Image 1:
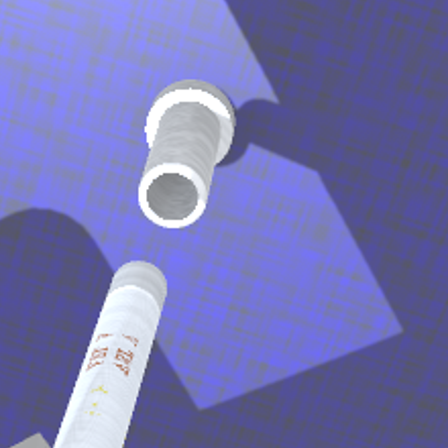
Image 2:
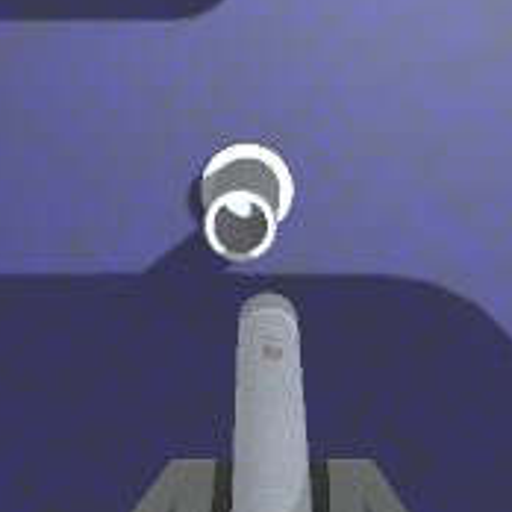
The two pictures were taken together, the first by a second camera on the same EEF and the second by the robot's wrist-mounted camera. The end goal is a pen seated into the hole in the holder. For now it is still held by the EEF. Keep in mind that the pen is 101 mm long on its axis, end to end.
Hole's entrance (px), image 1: (172, 197)
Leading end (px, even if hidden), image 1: (140, 283)
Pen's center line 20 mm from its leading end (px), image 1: (119, 349)
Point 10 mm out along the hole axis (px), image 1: (165, 223)
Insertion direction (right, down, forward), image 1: [0.14, -0.54, 0.83]
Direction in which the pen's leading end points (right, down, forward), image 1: [0.15, -0.52, 0.84]
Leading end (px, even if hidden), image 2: (267, 319)
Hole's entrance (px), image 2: (240, 226)
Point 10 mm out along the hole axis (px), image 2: (238, 240)
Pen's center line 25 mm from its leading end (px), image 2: (268, 373)
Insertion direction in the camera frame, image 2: [0.00, -0.33, 0.94]
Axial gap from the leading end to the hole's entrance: 44 mm
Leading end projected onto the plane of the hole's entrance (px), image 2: (274, 246)
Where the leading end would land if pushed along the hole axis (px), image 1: (173, 161)
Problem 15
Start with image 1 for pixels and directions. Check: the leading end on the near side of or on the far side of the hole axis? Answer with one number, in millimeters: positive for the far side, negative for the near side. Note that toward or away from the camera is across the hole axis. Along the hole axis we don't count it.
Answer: -6
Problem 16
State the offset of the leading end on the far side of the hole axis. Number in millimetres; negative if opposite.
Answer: -6
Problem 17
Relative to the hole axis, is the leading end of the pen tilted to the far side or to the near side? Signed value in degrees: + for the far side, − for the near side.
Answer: 1
